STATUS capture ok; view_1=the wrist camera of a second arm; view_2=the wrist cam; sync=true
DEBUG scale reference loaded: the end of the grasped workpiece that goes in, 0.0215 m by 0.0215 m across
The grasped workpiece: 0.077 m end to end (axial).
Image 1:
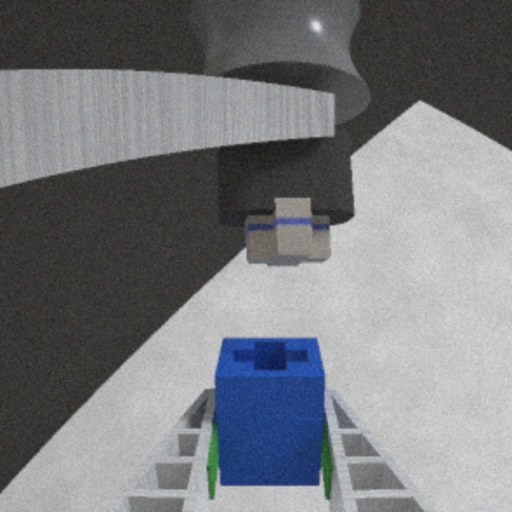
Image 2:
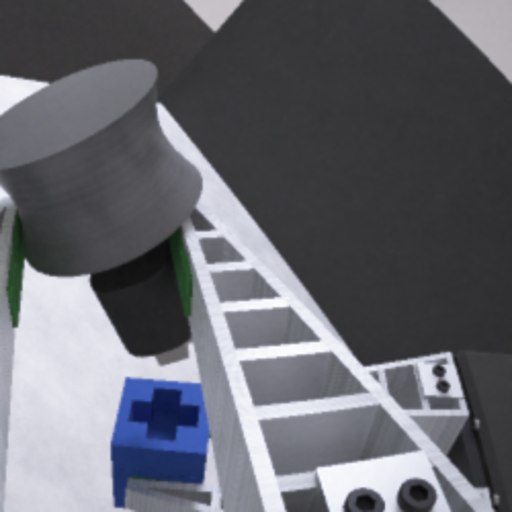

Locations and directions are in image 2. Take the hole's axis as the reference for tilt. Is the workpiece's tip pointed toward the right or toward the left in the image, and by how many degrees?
Toward the right, 21.1°
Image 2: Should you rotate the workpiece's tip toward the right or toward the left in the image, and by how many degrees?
Toward the left, 21.1°
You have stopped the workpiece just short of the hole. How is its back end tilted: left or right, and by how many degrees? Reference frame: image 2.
Left, 21.1°
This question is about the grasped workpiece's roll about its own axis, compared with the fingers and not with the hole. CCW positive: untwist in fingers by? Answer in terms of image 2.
+4.9°
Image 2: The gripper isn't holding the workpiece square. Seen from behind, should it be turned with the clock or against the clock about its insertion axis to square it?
It should be turned against the clock.
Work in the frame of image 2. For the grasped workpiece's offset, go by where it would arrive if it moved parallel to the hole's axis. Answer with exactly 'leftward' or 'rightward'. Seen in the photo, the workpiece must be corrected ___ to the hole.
leftward
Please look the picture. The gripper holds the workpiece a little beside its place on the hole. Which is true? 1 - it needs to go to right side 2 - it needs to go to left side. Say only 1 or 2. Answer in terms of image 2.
2
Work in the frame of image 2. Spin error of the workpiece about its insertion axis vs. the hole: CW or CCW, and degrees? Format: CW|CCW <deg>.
CCW 8.2
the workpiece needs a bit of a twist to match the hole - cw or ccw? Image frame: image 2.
cw
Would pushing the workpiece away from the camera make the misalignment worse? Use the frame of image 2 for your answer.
Yes
